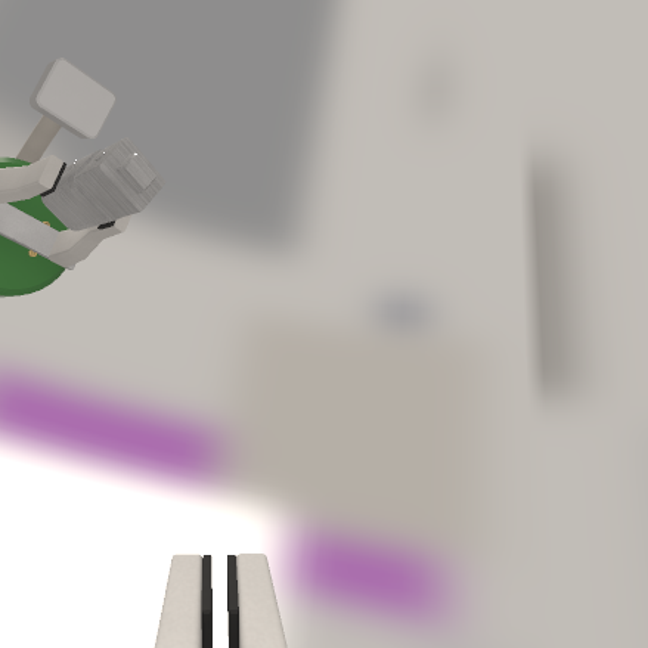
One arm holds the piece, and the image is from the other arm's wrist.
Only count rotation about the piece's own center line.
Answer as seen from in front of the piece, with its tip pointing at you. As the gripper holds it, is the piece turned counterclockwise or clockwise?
clockwise
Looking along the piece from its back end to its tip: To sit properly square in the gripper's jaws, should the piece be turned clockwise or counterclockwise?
clockwise
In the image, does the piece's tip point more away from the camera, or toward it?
toward
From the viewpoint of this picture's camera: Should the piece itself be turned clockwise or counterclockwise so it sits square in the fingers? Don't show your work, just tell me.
counterclockwise
